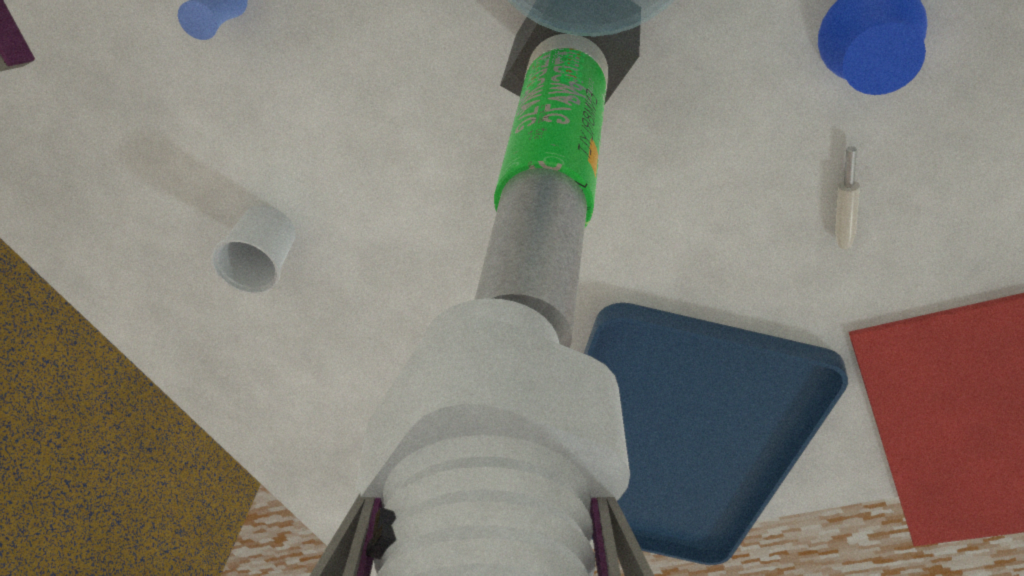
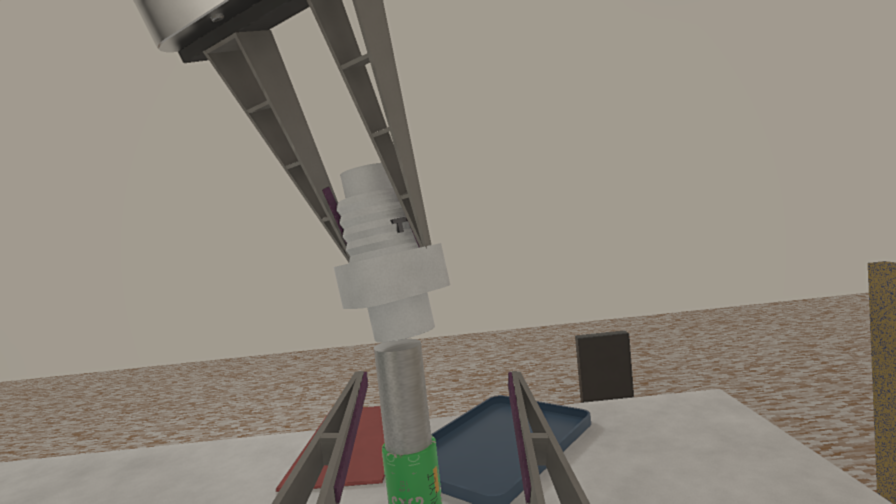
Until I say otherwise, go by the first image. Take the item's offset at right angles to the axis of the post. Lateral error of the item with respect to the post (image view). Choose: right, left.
Left
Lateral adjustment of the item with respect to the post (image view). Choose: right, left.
Right
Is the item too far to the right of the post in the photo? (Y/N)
N
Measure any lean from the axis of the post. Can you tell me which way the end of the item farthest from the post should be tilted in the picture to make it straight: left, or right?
Left
